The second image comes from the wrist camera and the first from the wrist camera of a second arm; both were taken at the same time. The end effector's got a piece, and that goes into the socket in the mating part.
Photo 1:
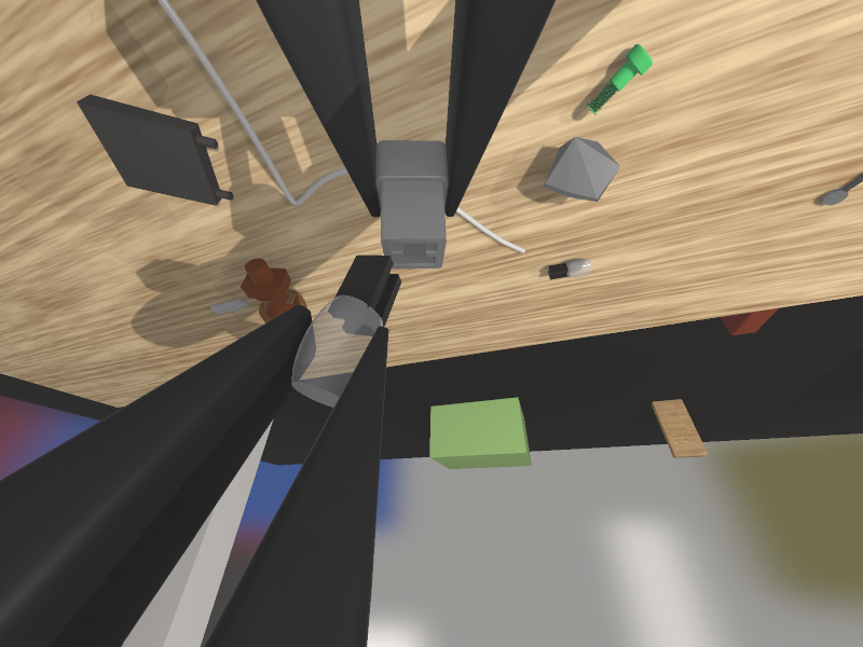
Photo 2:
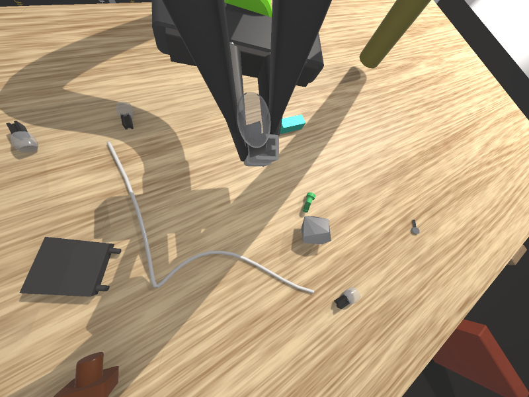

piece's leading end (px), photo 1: (380, 268)
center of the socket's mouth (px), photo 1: (414, 255)
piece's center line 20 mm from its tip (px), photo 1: (355, 324)
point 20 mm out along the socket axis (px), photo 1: (415, 321)
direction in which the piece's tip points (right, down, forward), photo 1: [0.24, -0.83, 0.50]
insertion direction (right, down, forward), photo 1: [-0.04, -0.97, 0.25]
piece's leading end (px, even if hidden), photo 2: (254, 148)
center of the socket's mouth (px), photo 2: (267, 146)
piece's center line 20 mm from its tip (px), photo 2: (254, 132)
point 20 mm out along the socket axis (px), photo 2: (279, 139)
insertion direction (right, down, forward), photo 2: [-0.33, -0.07, 0.94]
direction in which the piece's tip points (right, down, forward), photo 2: [-0.03, 0.18, 0.98]
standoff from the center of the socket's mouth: 2.8 mm
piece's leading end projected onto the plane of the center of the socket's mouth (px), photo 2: (253, 149)
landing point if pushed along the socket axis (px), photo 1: (380, 259)
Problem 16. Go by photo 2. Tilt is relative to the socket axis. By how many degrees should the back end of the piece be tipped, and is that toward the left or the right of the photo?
17°, toward the right.
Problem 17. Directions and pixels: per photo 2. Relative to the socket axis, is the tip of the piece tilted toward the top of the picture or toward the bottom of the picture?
down
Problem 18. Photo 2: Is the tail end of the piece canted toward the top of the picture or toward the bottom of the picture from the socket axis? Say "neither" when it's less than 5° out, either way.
up
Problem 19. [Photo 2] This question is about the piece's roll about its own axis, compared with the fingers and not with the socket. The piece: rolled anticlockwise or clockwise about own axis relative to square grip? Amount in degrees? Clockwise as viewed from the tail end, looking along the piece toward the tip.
18° anticlockwise
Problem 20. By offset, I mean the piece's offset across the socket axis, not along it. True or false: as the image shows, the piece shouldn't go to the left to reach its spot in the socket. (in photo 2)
True
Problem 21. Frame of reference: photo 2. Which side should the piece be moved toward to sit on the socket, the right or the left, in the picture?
right
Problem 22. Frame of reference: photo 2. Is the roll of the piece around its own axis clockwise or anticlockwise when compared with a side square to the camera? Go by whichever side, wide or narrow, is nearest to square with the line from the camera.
anticlockwise
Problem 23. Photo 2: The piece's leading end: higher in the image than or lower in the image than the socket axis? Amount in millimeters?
2.4 mm lower
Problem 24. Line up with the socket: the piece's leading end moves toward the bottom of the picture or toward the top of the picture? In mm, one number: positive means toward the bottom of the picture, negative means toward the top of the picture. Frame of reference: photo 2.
-2.4
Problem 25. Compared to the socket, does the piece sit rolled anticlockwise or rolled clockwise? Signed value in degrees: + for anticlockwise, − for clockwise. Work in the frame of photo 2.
17
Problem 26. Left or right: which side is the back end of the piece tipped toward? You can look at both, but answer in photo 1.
Left
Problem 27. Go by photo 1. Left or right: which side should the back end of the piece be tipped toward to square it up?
Right
